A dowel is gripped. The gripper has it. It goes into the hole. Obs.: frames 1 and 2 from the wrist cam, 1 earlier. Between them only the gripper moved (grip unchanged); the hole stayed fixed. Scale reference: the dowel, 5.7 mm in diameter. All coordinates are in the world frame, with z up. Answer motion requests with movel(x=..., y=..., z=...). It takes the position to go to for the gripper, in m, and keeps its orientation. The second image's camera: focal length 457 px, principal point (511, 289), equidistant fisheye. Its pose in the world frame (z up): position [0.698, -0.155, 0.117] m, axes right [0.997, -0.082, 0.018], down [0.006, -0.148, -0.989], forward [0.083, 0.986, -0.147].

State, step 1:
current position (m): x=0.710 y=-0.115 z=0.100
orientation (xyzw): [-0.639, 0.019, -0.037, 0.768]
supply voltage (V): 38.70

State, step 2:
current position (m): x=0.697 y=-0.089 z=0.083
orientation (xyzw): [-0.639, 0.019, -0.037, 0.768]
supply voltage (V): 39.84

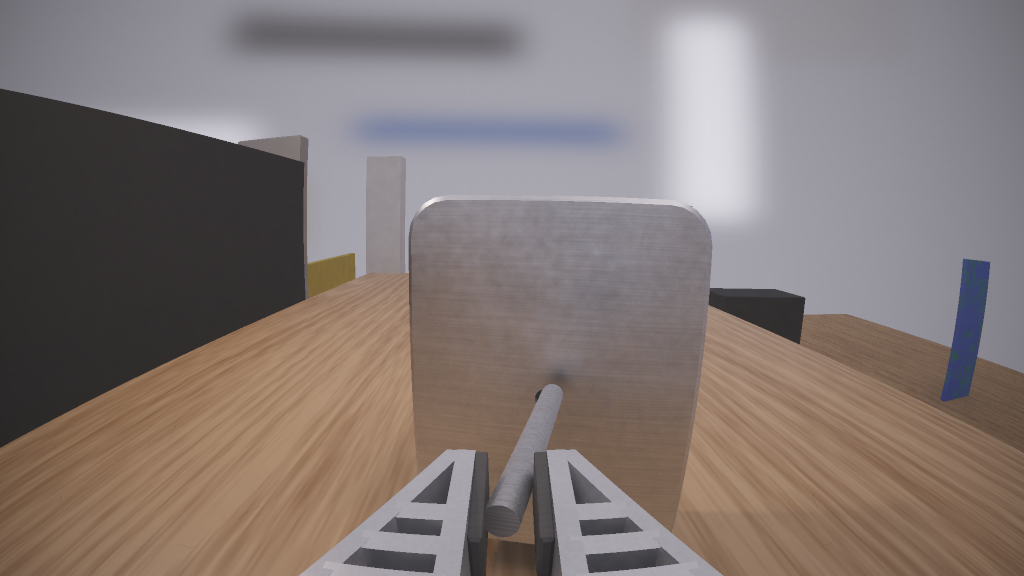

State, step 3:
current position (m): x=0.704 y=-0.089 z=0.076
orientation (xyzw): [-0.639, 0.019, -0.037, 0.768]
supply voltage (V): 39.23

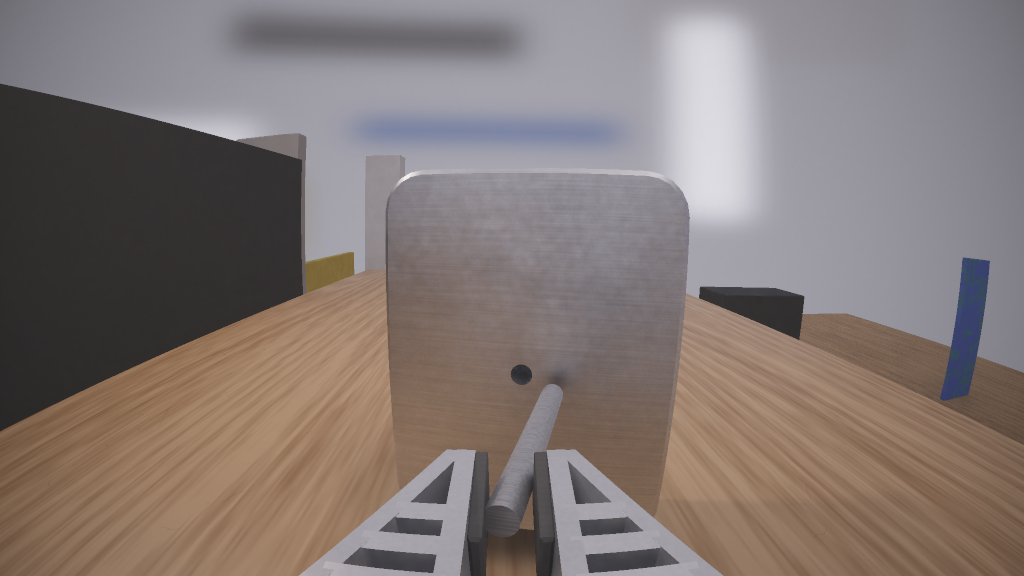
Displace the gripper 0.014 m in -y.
movel(x=0.704, y=-0.103, z=0.076)
